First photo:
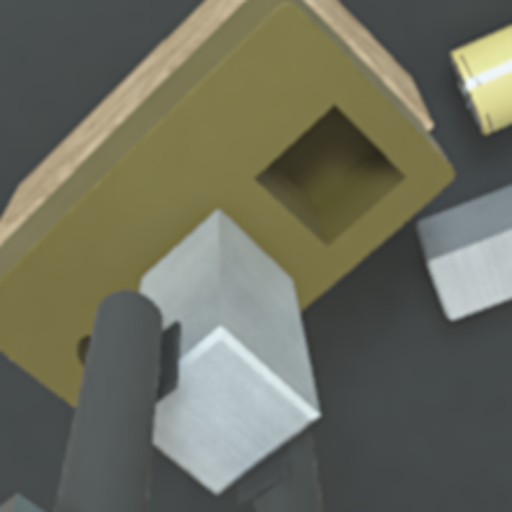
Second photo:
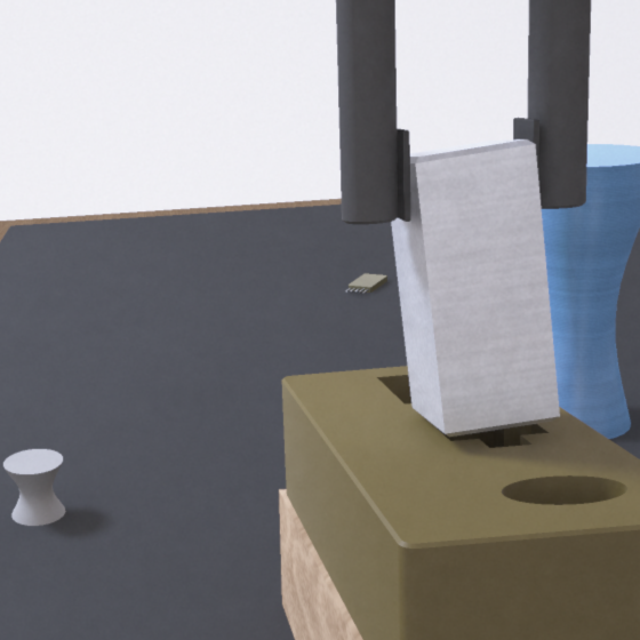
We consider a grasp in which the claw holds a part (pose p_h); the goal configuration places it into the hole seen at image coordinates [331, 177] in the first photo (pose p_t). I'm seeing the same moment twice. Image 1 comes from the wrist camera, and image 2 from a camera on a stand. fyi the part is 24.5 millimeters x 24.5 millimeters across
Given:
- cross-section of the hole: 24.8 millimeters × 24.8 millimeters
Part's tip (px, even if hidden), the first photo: (217, 277)
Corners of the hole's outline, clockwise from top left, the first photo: (253, 178), (334, 103), (406, 176), (327, 246)
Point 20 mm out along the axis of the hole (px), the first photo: (343, 216)
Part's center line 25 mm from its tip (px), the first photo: (217, 325)
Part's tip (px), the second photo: (482, 416)
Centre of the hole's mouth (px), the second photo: (438, 386)
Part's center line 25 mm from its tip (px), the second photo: (471, 308)
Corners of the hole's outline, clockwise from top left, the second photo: (376, 377), (468, 369), (505, 395), (404, 404)
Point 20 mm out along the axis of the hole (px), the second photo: (437, 310)
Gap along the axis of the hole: 2.9 mm
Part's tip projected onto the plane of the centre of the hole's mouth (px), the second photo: (482, 429)
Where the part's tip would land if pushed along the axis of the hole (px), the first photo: (217, 271)
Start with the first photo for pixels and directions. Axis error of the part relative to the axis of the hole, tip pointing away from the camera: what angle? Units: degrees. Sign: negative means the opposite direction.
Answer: +6.0
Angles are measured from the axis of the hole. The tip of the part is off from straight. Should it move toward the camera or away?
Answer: toward
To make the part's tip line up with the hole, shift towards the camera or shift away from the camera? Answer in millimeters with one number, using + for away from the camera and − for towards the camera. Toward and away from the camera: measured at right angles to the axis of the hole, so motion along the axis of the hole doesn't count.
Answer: -19.3
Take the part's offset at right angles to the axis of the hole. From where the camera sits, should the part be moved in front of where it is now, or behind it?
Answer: in front
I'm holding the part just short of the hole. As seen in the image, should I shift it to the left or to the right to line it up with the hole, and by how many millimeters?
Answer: To the right, 29.1 mm
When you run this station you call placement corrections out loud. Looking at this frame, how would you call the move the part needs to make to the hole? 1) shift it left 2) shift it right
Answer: 2
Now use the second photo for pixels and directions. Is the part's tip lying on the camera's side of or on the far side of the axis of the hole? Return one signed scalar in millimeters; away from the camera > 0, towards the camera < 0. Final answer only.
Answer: -33.4
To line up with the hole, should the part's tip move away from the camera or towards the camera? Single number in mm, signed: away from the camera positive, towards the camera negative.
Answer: +33.4
